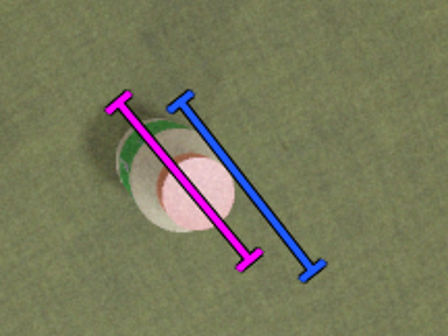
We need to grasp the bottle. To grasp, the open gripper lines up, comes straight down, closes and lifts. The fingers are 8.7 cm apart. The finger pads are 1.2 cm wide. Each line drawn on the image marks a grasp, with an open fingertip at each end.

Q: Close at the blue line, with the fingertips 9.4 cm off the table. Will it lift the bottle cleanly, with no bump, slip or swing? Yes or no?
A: No
